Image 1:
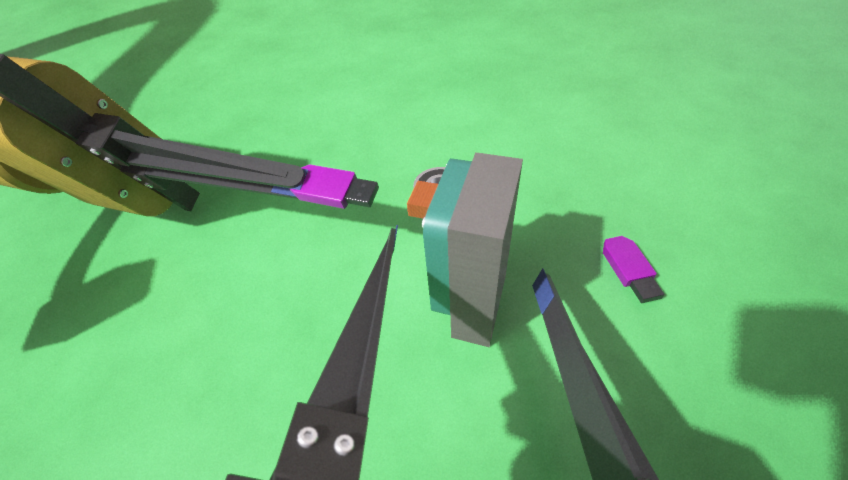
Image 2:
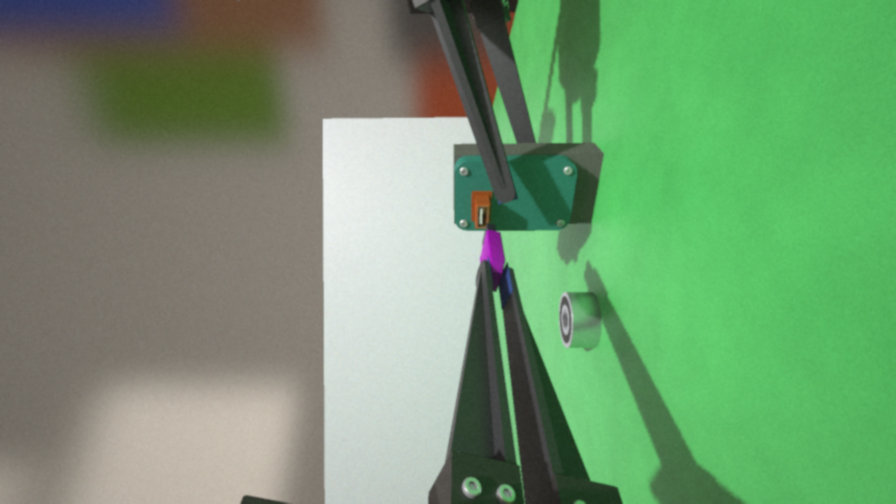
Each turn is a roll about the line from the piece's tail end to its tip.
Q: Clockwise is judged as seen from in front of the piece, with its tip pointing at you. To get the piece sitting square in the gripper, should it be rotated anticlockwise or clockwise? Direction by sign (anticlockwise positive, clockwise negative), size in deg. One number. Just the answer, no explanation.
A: +8.3
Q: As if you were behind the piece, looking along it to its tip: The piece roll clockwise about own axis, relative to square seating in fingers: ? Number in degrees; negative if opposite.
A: -8.3
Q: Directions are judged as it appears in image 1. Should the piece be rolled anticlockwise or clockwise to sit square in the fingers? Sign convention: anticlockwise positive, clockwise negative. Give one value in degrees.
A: +8.3
